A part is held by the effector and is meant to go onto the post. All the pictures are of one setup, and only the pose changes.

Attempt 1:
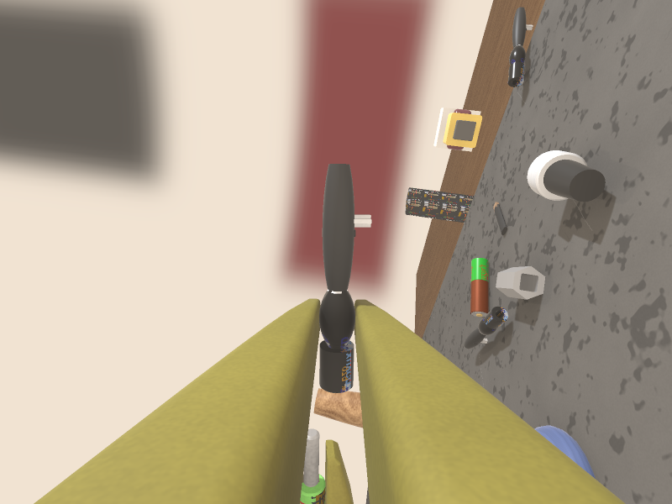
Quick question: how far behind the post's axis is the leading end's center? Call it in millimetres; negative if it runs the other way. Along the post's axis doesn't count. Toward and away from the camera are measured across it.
4.6
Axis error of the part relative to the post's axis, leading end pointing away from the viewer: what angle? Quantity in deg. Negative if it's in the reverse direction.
-2
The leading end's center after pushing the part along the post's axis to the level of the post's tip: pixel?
[335, 423]

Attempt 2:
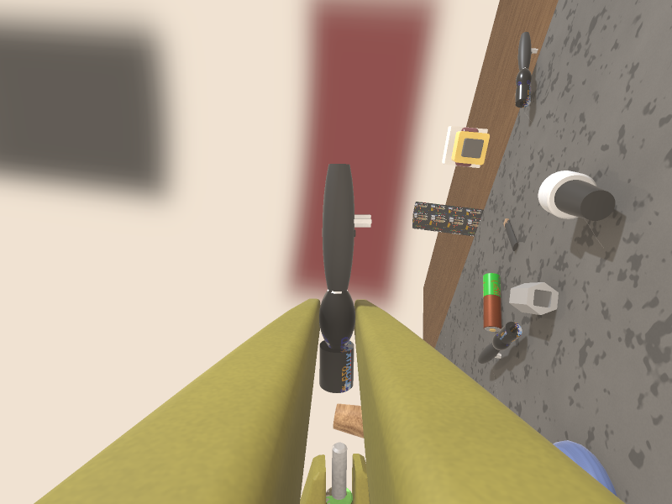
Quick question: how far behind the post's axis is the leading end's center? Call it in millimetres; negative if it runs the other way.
0.4
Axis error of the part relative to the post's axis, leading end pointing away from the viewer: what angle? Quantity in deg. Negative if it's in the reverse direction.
0
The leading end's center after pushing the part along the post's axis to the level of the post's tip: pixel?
[335, 445]

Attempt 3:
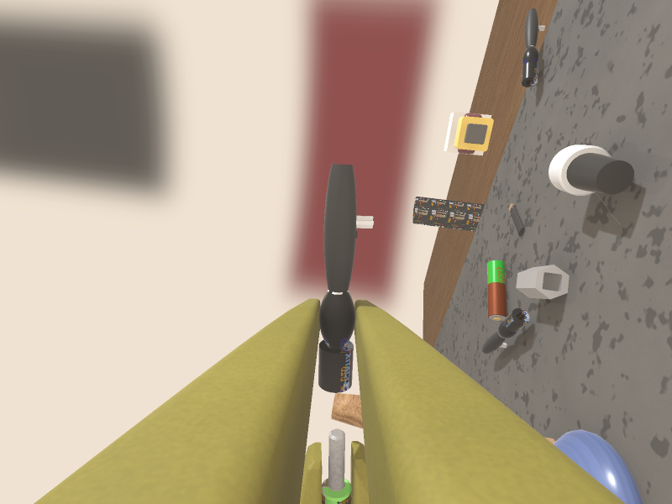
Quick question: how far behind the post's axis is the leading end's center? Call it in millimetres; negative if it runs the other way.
10.1
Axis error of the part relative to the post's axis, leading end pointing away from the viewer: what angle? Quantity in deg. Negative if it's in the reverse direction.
1
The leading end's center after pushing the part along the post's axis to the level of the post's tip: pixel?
[334, 413]

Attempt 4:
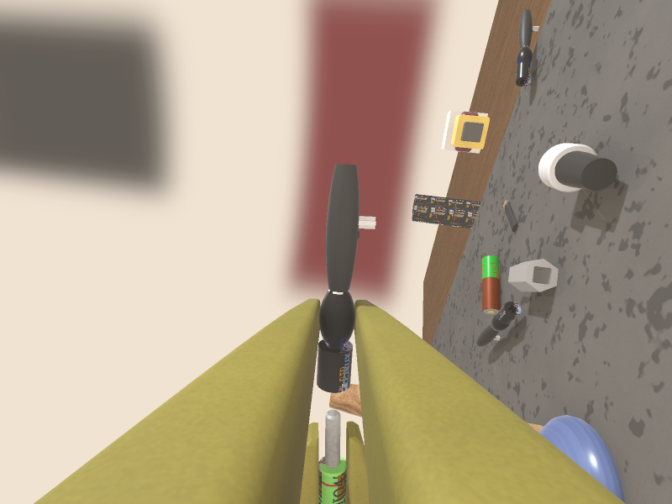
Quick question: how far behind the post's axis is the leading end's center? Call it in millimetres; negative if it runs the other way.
1.5
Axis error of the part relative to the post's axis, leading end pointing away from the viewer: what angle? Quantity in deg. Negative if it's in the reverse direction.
0
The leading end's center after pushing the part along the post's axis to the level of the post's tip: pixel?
[333, 410]

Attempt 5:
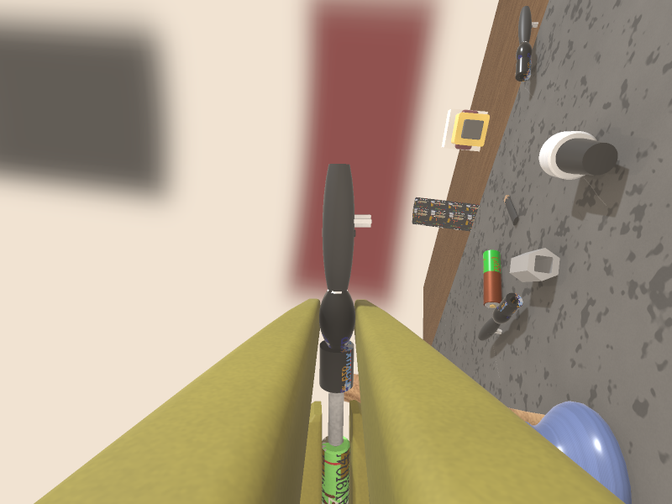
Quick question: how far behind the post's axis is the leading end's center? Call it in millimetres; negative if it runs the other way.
0.0
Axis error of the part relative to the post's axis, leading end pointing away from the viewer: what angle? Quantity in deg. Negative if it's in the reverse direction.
0
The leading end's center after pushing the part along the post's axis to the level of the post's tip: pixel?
[336, 390]

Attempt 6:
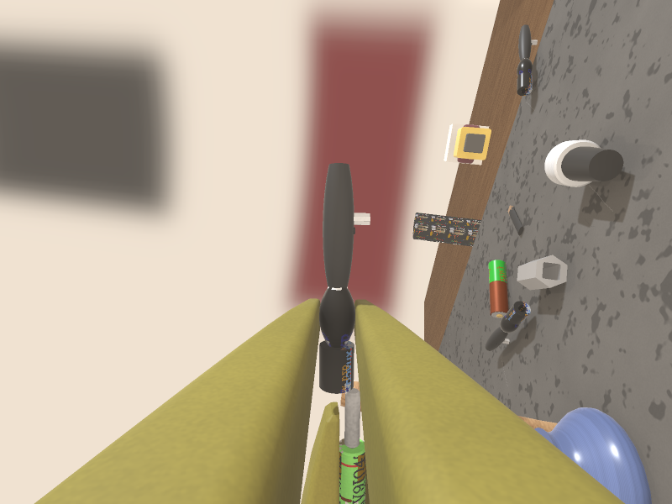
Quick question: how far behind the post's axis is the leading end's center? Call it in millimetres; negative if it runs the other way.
-2.5
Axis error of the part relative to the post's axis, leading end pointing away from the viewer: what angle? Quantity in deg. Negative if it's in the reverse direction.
-3
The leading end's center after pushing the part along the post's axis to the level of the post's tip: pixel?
[336, 394]

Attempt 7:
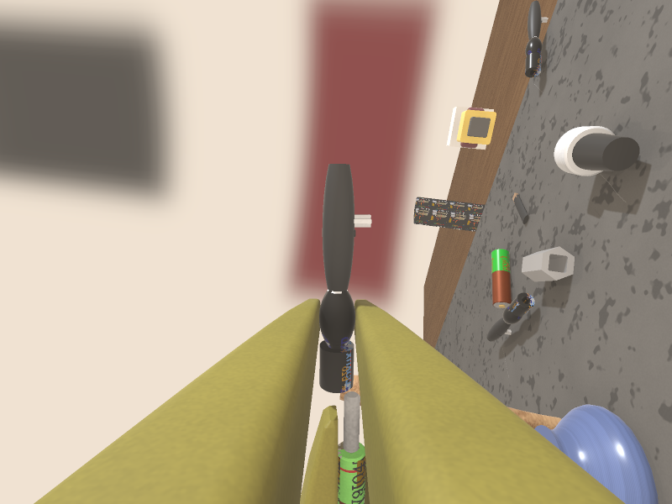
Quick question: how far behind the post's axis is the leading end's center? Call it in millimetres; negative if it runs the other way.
5.0
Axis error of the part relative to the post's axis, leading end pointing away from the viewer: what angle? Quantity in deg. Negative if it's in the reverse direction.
0
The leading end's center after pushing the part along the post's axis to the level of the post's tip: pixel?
[336, 385]
